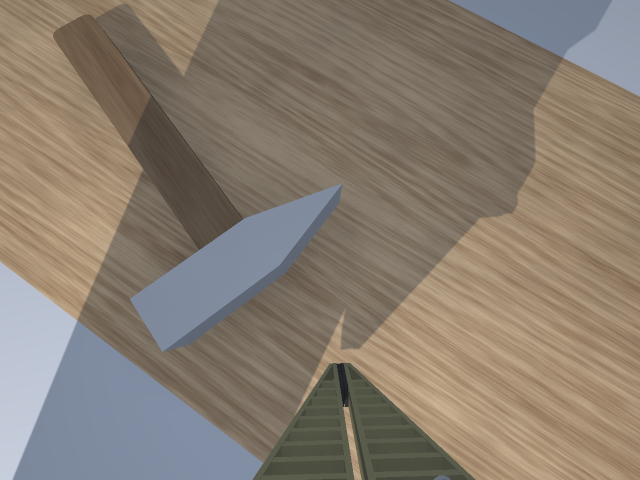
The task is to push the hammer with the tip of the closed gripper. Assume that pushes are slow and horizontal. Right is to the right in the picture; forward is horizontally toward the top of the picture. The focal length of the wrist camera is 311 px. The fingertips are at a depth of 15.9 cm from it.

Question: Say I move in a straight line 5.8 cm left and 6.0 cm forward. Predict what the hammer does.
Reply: It slides along with almost no turn.

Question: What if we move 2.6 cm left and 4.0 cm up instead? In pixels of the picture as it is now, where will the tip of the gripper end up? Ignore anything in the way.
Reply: (280, 392)

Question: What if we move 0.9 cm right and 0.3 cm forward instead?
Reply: (358, 365)
